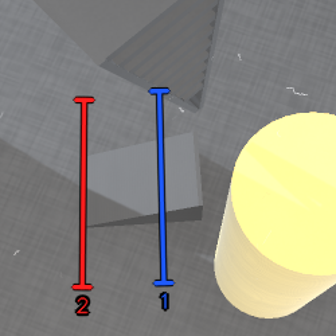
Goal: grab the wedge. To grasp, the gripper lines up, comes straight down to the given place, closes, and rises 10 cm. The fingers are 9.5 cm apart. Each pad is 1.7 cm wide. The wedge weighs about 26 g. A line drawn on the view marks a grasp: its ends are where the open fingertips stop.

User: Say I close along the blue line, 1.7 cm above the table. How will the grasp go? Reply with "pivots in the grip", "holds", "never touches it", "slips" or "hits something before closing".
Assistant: holds
